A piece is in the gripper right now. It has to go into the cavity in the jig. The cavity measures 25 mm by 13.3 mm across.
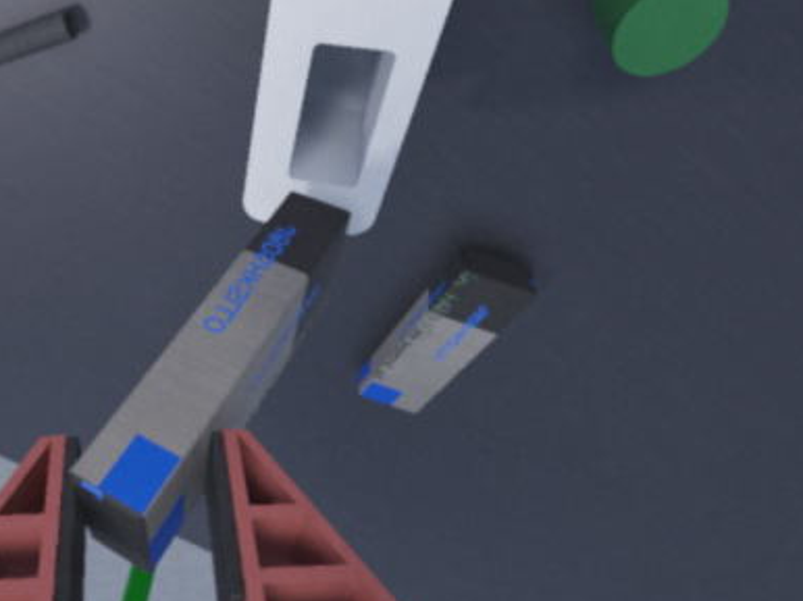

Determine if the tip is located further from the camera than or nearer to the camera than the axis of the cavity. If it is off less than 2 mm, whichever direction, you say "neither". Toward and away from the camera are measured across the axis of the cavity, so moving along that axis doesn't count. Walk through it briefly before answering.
Tip at (310, 247), cavity at (336, 121)
Gap along the axis ≈ 5.9 mm
Pushed straight in, it lands at (313, 229)
Its miss has a component of 108.6 px further from the camera
Scale that way ≈ 4.69 px/mm
Offset = 108.6 / 4.69 = 23.2 mm
Answer: further
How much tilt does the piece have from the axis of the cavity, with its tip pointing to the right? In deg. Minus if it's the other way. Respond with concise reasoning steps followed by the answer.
Tip at (310, 247)
50 mm back along its center line: (179, 434)
If it were straight, that would be at (281, 458)
The difference has a component of 106.7 px to the left
At about 6.45 px/mm, that's 106.7 / 6.45 = 16.5 mm
Its tail end leans asin(16.5 / 50) = 19° that way, so its tip points to the right
Answer: +19
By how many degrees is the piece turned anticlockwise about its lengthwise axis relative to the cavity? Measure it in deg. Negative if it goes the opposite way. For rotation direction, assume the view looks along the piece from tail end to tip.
+1
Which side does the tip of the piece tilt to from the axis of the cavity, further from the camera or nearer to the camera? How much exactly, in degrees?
nearer, 2°
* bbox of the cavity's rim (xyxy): [286, 41, 398, 188]
